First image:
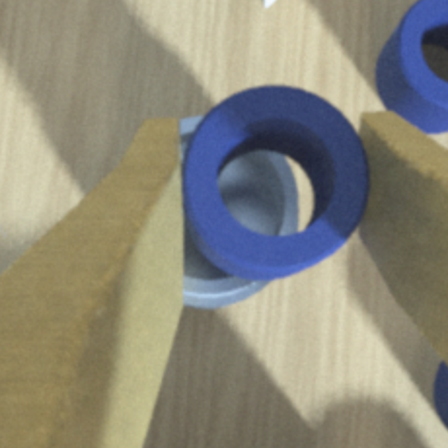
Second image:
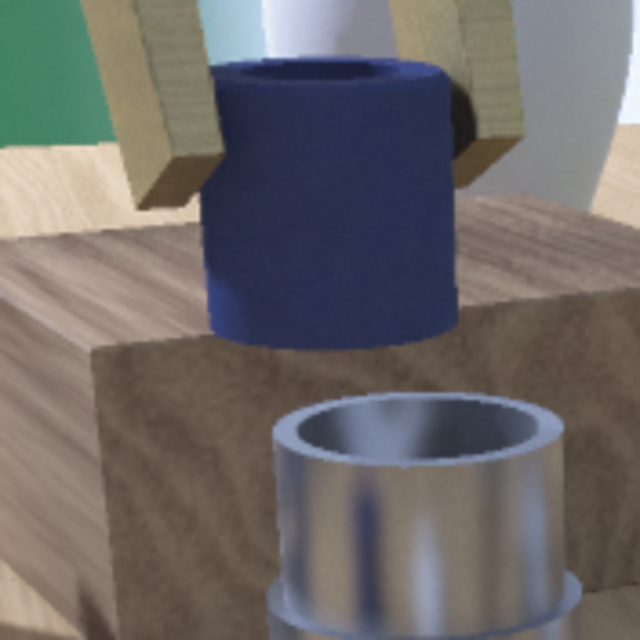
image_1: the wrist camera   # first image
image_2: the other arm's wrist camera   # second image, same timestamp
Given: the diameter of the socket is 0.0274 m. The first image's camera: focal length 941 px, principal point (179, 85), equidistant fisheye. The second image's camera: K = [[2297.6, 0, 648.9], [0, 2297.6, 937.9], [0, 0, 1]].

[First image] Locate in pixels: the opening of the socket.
(209, 203)

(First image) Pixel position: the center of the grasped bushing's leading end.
(263, 200)

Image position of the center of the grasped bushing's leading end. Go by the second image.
(334, 322)

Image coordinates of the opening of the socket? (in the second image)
(418, 427)

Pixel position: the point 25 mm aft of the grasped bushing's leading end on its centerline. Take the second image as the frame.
(320, 78)

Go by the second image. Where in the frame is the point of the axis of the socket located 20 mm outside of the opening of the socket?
(411, 244)

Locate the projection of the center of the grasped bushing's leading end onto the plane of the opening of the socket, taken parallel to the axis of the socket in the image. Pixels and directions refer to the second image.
(340, 433)

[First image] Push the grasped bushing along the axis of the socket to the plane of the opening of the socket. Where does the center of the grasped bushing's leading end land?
(258, 208)

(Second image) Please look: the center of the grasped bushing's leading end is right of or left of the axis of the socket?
Left

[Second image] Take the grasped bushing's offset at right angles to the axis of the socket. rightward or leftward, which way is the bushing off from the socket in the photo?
leftward

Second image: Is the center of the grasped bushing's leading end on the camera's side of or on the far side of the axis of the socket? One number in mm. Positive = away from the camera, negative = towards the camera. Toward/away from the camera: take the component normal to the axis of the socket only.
-1.7

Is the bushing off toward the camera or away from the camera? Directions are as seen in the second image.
toward the camera

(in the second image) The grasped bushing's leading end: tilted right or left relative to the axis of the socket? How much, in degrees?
0°
